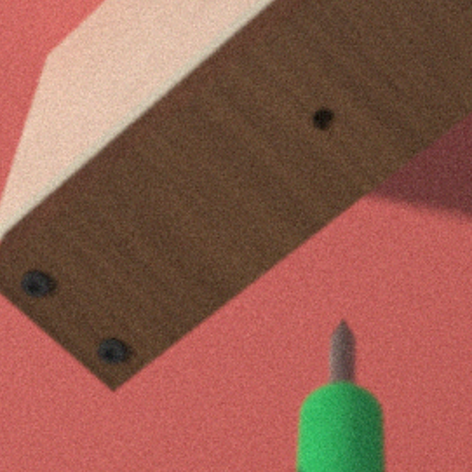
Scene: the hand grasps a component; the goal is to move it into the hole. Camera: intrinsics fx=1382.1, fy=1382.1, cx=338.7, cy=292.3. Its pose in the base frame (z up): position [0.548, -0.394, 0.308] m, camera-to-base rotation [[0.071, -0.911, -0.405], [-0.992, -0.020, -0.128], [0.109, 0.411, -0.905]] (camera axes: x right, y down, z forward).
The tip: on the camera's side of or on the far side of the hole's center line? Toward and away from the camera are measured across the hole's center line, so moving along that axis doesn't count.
far side
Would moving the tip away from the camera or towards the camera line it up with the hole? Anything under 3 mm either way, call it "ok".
towards
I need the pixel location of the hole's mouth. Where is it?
[323, 119]
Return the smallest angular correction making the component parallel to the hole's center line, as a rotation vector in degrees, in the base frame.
[1, -1, 0]
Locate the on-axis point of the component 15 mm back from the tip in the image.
[342, 391]
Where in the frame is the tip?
[343, 320]
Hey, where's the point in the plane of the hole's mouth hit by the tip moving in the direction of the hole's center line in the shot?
[342, 178]
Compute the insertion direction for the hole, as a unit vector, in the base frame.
[0.10, -0.10, -0.99]
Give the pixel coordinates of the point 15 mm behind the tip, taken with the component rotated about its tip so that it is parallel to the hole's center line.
[343, 393]
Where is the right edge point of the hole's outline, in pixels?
[335, 119]
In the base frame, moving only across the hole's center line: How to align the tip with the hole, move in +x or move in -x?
+x
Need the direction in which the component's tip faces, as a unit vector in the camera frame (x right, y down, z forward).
[0.01, -0.48, 0.88]
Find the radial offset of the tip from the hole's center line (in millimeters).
9
